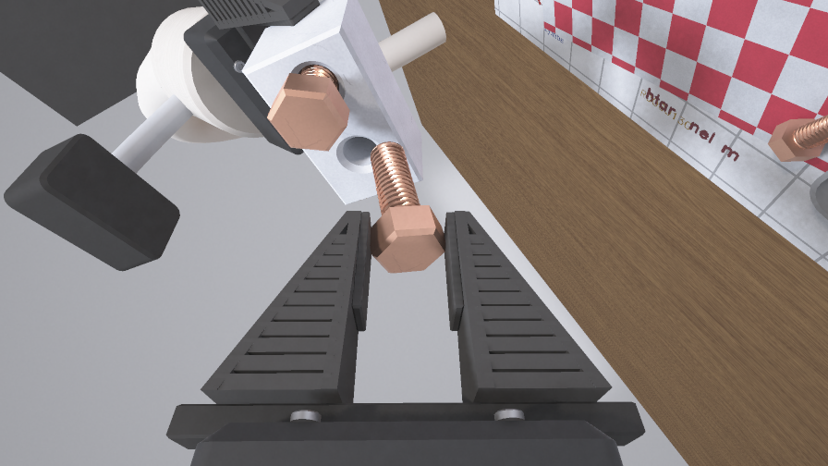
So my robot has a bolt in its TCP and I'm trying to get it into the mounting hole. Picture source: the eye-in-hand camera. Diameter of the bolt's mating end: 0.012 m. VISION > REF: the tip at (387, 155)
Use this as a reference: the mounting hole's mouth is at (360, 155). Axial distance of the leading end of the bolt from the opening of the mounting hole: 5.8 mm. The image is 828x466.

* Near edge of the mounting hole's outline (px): (361, 140)
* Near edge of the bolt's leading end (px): (389, 141)
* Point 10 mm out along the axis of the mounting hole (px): (358, 174)
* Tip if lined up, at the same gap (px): (359, 165)
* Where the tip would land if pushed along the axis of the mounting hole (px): (387, 144)
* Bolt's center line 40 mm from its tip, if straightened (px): (382, 248)
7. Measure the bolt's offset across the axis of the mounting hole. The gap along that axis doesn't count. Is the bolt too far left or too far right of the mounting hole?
right
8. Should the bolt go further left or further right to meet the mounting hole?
left
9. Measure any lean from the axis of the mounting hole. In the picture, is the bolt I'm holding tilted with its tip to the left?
Yes
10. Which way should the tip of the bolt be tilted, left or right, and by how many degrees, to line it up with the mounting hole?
Right, 11.0 degrees
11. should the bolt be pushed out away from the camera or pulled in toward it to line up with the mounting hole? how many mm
pushed out away from the camera, 6.0 mm
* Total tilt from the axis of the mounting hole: 11.0 deg
